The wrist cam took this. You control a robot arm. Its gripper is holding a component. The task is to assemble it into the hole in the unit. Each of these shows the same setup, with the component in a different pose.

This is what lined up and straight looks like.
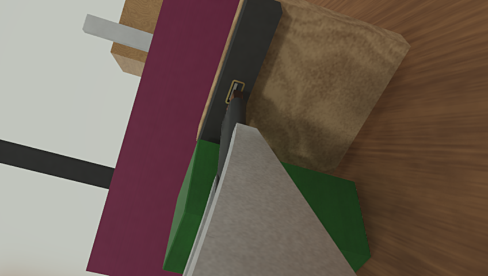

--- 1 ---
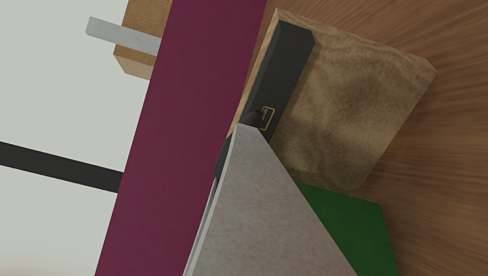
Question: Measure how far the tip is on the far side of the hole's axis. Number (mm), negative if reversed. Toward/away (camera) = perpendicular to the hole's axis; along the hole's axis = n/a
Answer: -1.9

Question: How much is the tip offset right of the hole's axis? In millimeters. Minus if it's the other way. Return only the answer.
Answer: -4.0

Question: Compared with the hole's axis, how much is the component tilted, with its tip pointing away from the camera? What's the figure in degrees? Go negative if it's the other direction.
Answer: 15

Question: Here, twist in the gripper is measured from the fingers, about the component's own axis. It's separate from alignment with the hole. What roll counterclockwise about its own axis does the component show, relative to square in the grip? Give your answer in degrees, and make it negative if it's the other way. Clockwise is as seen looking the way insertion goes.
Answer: 1

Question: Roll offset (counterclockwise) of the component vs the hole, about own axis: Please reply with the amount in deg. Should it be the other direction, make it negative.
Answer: 0
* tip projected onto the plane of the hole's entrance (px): x=256, y=115

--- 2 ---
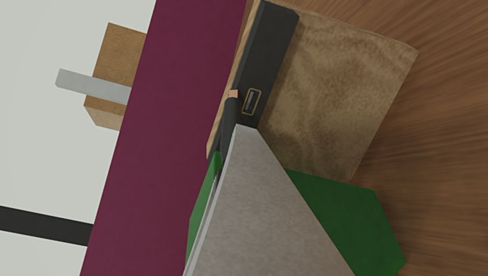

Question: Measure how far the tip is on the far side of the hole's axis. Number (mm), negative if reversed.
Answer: -2.6

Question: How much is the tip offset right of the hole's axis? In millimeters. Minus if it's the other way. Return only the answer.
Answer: -7.7

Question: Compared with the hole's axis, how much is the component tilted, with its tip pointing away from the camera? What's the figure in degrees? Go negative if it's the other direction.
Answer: -6

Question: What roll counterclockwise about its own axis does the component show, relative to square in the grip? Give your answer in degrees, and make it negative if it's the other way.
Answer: 23

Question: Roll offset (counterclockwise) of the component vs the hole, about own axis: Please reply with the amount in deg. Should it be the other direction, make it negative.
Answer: 23
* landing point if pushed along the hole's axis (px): x=234, y=99

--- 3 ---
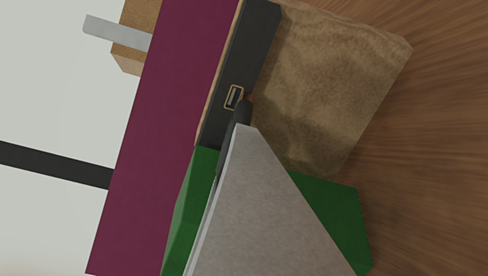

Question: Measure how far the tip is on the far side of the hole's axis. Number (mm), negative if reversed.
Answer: 1.5

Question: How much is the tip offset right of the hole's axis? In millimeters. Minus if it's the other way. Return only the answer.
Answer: 4.9

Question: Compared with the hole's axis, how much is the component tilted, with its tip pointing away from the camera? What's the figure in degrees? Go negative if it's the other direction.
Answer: 1

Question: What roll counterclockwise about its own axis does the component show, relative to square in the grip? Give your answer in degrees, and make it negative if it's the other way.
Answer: -3

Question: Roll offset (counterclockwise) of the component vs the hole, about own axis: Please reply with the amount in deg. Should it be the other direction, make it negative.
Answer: -3
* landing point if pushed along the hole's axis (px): x=243, y=101

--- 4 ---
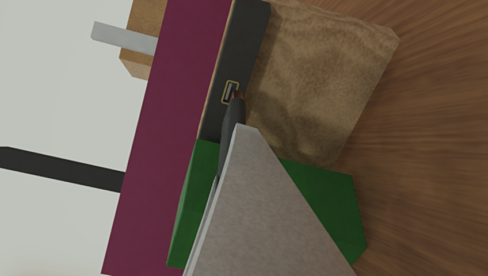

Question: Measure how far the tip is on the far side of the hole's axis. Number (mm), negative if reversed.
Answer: -3.0

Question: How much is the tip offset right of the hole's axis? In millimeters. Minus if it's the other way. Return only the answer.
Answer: 2.6

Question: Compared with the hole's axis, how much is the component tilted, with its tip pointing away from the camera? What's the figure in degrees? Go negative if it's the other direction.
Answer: 0

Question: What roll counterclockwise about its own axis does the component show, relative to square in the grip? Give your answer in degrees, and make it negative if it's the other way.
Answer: 1

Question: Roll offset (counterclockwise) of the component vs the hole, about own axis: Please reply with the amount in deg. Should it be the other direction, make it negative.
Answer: -1
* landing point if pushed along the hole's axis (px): x=235, y=88
